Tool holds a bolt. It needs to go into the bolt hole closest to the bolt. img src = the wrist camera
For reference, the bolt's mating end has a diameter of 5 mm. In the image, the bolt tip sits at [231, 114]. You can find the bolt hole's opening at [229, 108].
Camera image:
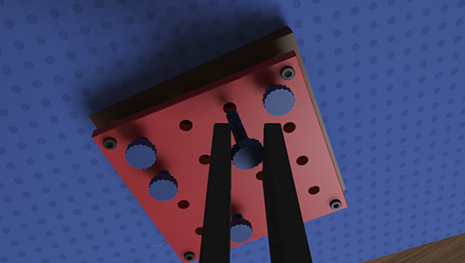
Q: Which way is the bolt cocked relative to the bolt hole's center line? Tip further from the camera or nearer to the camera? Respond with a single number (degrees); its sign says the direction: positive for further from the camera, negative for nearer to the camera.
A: -10

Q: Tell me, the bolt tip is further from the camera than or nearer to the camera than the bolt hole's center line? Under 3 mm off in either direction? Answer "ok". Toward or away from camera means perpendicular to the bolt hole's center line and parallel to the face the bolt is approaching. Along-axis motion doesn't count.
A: ok

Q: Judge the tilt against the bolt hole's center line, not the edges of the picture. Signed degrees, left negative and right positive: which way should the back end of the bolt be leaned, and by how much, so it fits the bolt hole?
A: -8°

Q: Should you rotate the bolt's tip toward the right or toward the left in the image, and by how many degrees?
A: Toward the right, 8°

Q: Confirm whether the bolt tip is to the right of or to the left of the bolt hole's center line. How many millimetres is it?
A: 0 mm
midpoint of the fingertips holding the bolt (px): [246, 150]
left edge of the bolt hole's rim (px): [223, 109]
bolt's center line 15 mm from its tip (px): [242, 140]
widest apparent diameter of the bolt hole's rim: 14 px
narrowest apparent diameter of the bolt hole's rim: 12 px
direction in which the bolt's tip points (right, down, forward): [-0.25, -0.61, 0.75]

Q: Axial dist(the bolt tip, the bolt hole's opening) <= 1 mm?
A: no
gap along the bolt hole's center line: 4 mm
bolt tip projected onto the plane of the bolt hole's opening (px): [231, 108]
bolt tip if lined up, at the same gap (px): [230, 113]
